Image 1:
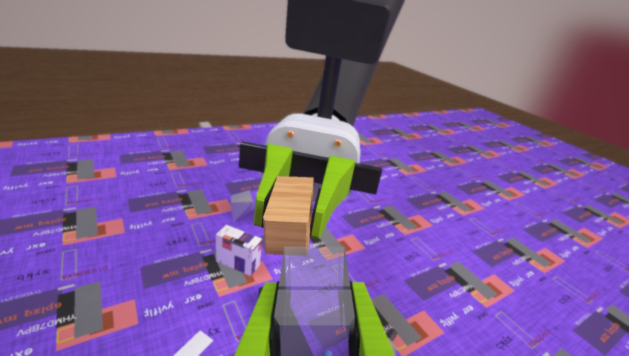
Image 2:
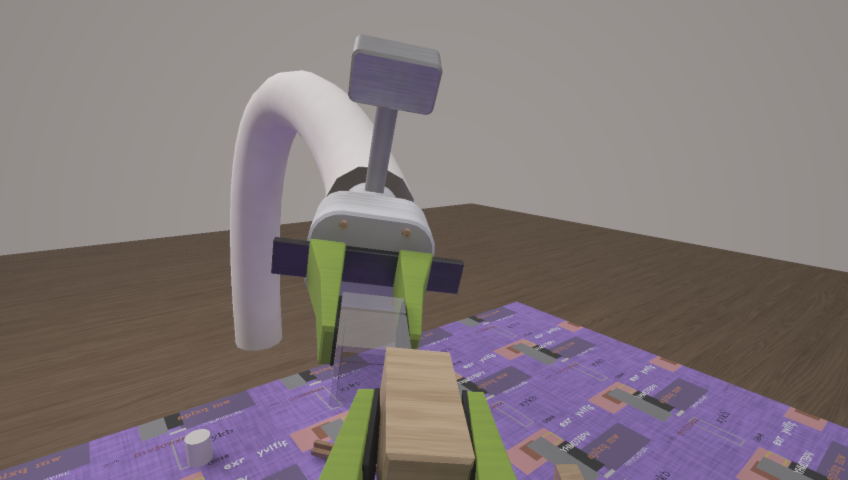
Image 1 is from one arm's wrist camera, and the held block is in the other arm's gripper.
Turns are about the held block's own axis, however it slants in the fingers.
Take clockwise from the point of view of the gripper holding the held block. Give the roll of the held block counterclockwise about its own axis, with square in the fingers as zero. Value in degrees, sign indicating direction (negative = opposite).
-7
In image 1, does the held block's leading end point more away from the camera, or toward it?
toward
